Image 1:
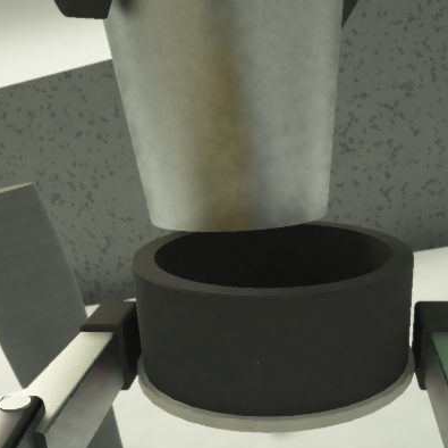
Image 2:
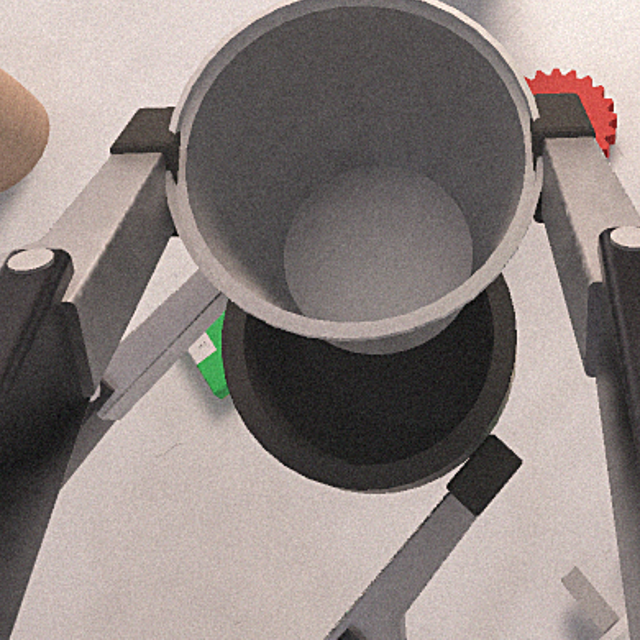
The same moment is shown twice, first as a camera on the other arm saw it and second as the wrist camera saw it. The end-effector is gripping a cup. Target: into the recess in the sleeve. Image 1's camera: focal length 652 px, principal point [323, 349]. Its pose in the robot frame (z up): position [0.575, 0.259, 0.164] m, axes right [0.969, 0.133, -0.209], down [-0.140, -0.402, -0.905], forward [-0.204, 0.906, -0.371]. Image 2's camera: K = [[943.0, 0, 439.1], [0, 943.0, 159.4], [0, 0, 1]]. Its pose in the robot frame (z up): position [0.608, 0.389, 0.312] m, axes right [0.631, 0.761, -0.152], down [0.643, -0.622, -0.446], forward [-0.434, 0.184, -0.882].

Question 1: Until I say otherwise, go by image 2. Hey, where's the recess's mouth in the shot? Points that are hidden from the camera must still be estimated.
[368, 333]

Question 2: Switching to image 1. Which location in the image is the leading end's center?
[240, 215]

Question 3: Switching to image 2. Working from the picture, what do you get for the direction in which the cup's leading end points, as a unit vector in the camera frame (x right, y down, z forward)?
[0.00, 0.36, 0.93]

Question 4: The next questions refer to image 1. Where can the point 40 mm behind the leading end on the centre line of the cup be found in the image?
[224, 18]

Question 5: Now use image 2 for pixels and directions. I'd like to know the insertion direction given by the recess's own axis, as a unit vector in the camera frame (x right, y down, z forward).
[0.02, 0.30, 0.95]

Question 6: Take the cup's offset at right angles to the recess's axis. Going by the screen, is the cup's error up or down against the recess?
The error is up on the screen.

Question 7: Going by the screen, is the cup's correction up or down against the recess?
The correction is down on the screen.

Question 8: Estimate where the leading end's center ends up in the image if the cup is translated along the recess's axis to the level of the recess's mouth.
[380, 259]

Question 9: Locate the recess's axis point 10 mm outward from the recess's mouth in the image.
[364, 327]

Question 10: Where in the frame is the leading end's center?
[378, 255]

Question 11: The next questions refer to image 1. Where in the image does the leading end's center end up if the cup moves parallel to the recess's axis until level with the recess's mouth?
[241, 235]

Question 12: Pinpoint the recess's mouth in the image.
[274, 250]

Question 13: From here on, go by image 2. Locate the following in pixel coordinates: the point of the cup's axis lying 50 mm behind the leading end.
[358, 164]

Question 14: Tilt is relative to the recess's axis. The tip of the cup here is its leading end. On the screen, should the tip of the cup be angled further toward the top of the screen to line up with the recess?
Yes

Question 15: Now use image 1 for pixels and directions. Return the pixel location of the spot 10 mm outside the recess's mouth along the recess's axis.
[272, 203]

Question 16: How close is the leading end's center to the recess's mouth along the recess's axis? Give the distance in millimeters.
4.6 mm

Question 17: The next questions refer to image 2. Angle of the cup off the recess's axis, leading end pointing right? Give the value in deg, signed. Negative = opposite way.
-1

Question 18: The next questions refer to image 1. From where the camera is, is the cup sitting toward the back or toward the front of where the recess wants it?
back

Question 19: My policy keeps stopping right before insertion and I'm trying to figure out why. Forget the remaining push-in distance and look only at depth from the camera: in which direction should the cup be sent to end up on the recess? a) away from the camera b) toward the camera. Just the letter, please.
b

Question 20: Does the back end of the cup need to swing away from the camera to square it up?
No
